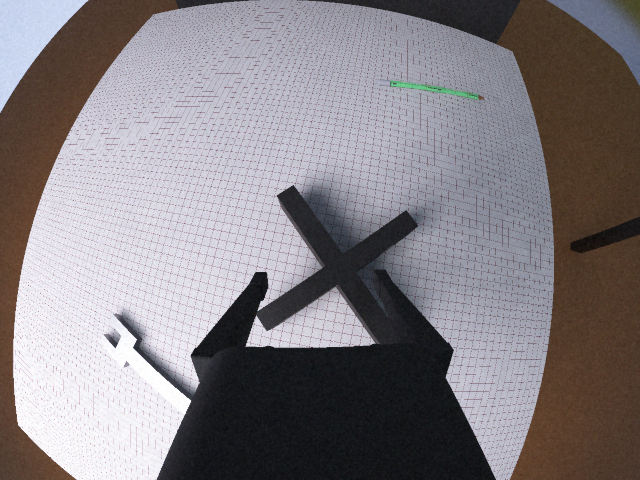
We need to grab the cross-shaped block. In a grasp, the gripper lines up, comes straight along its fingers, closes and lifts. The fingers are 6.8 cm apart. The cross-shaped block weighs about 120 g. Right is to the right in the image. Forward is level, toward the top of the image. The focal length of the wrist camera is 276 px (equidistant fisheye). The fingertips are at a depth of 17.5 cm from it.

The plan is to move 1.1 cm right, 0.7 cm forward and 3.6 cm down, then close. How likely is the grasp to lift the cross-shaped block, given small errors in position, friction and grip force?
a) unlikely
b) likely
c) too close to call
c

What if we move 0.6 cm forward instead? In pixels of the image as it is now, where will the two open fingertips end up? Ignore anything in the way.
(268, 270) and (372, 268)

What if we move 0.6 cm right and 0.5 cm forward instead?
(276, 272) and (381, 270)

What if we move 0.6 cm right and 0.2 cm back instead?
(277, 283) and (382, 280)

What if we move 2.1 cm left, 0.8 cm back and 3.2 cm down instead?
(248, 293) and (337, 292)
